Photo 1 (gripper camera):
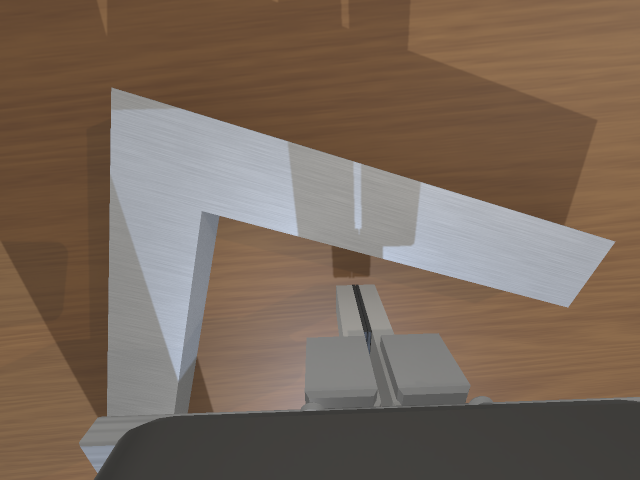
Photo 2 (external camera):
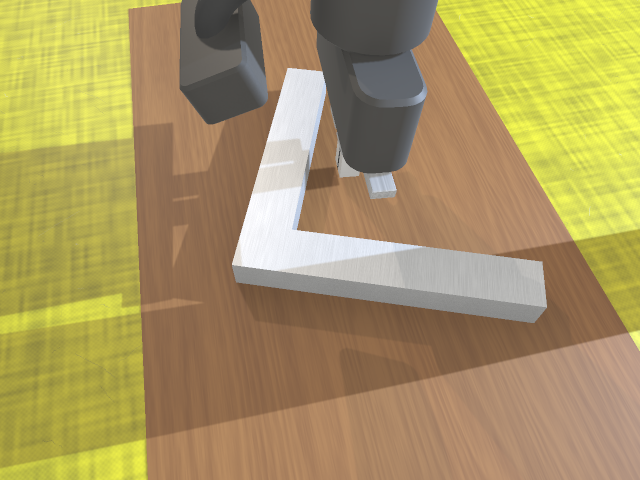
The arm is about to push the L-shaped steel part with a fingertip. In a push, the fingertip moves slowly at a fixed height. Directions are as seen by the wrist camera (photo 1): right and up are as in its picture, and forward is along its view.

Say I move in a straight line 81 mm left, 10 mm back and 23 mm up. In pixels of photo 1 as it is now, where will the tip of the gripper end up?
(145, 243)

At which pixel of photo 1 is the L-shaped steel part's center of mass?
(264, 278)

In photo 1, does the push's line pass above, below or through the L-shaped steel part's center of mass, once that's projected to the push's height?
Through it

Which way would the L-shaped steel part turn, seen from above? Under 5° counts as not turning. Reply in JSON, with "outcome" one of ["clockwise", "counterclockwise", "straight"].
{"outcome": "straight"}
